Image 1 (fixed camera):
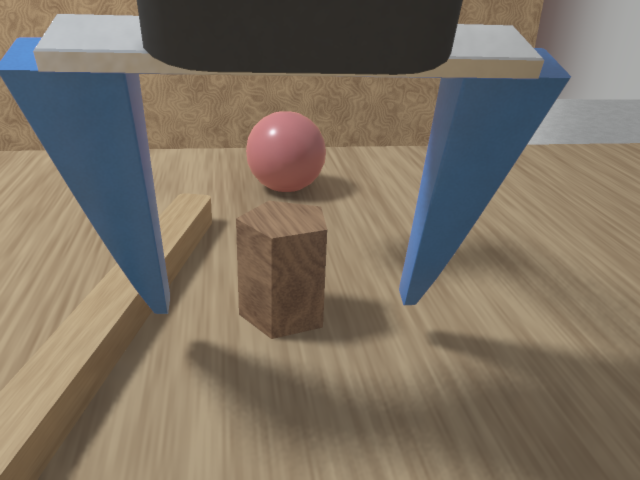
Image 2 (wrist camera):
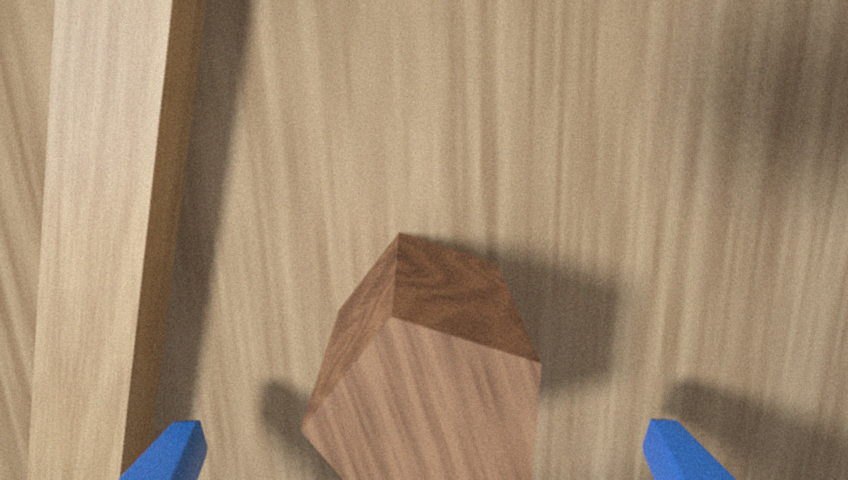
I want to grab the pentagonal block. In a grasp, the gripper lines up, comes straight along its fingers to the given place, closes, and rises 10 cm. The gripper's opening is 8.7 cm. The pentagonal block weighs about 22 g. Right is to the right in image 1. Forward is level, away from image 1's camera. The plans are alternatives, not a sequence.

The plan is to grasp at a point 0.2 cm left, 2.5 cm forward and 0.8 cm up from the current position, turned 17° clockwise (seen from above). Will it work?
Yes

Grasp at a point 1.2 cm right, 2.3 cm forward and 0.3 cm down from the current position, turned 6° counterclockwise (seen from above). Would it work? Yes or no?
Yes

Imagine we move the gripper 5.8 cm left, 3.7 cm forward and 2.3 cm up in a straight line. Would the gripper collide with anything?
Yes.
